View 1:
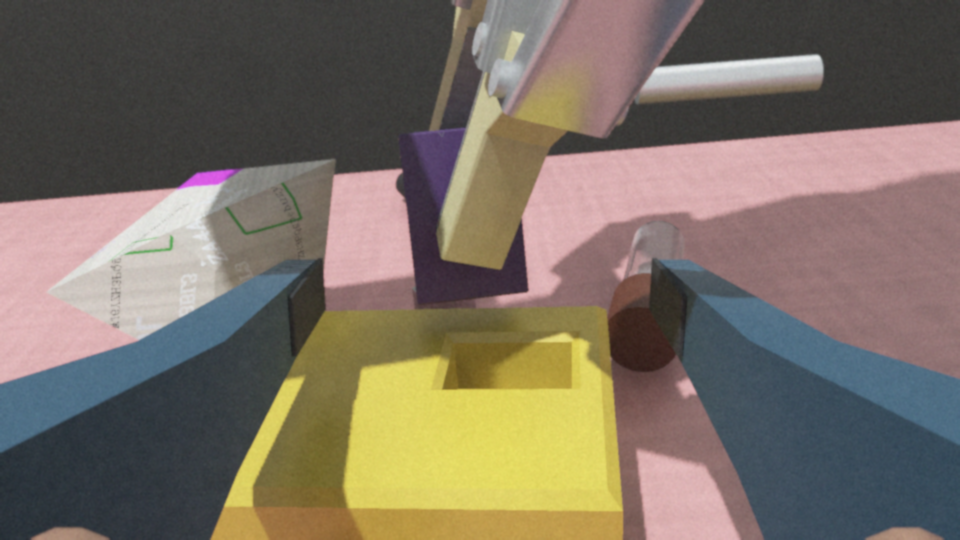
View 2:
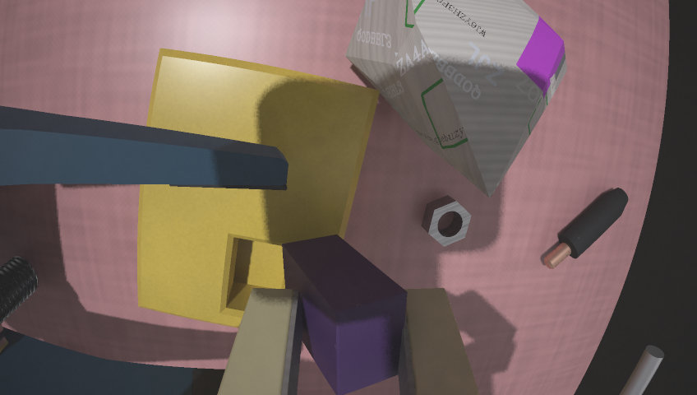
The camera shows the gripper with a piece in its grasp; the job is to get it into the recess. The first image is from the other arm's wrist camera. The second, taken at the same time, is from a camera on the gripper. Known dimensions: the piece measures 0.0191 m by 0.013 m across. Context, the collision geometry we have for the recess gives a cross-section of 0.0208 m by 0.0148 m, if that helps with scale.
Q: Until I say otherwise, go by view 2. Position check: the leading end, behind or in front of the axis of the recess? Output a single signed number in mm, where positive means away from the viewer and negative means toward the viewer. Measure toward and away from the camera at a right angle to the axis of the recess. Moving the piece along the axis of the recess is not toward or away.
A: -5.8
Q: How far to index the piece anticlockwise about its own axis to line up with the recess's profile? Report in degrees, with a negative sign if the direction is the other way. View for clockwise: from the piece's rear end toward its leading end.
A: -13
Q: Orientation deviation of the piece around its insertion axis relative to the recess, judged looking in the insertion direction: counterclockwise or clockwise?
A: counterclockwise
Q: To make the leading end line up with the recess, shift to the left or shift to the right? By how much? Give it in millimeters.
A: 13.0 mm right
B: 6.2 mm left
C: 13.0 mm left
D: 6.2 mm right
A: C
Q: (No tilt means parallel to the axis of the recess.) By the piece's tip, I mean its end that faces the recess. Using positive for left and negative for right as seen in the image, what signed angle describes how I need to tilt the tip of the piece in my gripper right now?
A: -18°
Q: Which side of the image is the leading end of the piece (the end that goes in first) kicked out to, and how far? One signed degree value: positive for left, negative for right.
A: 18°
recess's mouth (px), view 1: [508, 358]
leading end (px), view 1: [470, 293]
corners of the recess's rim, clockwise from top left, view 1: [452, 336], [571, 334], [571, 384], [440, 384]
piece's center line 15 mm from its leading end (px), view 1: [461, 209]
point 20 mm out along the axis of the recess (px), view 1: [500, 249]
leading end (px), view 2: [311, 276]
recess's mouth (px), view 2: [257, 282]
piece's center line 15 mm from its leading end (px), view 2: [338, 309]
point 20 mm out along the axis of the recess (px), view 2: [249, 329]
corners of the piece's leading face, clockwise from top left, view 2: [281, 243], [336, 233], [336, 303], [287, 315]
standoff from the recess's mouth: 6.0 mm
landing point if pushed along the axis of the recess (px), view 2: [309, 264]
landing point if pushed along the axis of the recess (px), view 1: [473, 322]
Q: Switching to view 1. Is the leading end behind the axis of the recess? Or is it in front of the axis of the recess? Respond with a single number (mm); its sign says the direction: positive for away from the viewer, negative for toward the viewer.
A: 13.1
